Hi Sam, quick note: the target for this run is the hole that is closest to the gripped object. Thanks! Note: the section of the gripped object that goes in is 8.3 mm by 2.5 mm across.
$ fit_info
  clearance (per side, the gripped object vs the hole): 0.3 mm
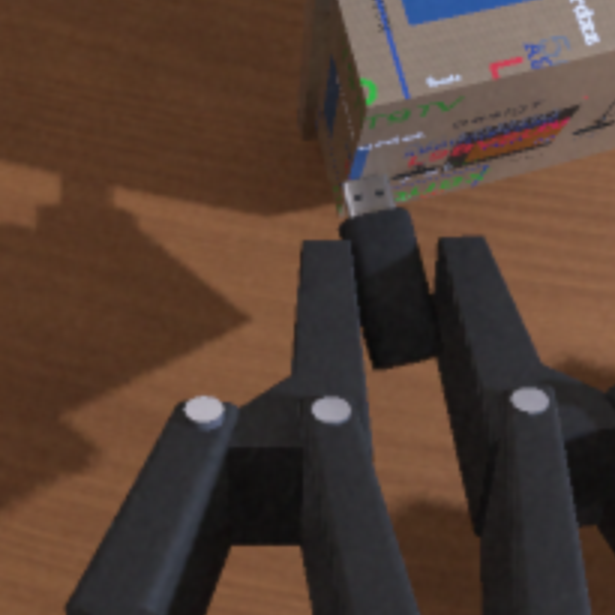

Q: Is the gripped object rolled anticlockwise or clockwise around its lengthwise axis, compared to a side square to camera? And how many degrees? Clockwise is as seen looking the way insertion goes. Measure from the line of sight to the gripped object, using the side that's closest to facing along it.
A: Unclear from this view: somewhere between 27 degrees clockwise and 1 degree anticlockwise. I'd look again from closer, or from another side.
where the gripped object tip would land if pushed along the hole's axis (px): (363, 178)
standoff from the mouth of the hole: 0 mm

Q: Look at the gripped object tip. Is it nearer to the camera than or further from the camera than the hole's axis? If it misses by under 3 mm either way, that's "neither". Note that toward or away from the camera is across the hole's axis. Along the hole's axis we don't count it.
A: nearer

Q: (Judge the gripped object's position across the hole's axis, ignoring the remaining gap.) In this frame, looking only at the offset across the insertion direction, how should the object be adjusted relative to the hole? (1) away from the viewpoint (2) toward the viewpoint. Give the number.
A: 1
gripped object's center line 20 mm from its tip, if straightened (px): (393, 293)
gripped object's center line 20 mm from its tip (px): (391, 292)
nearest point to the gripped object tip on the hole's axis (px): (416, 174)

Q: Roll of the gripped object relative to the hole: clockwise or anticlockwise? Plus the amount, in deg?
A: Hard to tell from this view: somewhere between 6 degrees clockwise and 22 degrees anticlockwise. A closer look or another angle would help.

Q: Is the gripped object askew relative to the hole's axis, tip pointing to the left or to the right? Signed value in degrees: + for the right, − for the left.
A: 1
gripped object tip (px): (363, 179)

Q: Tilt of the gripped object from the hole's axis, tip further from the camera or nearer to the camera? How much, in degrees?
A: 4 degrees further
